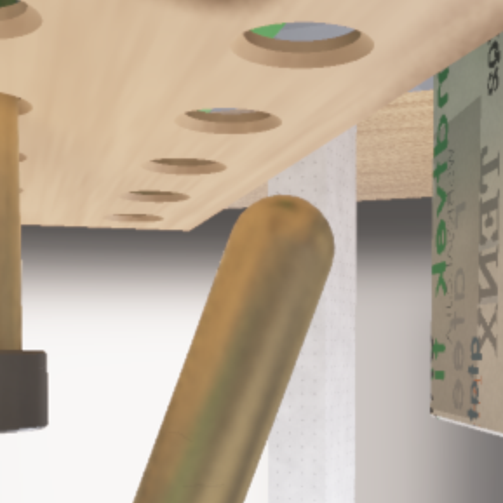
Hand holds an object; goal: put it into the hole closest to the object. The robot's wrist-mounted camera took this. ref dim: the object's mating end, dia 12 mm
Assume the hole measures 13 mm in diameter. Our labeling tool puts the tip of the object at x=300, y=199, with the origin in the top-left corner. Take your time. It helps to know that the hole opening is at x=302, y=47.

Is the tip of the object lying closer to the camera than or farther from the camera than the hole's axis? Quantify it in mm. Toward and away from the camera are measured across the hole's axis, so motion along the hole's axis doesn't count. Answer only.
Farther, 1.5 mm
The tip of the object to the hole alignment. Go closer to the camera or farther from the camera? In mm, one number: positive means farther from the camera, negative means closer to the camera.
-1.5
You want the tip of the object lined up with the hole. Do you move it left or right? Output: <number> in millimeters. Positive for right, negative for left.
0.2
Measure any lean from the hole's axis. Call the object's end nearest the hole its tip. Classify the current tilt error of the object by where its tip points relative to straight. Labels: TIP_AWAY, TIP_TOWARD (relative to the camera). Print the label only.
TIP_AWAY
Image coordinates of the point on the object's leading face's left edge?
x=290, y=196
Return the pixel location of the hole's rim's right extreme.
x=361, y=46
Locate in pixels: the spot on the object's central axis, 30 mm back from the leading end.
x=208, y=448
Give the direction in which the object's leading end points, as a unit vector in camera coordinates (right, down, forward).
[0.35, -0.94, -0.02]
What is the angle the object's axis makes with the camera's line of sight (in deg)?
79.1°
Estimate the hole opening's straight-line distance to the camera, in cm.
11.0 cm
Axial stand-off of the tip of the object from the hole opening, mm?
16.4 mm
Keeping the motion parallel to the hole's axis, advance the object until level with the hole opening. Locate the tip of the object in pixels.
x=300, y=51
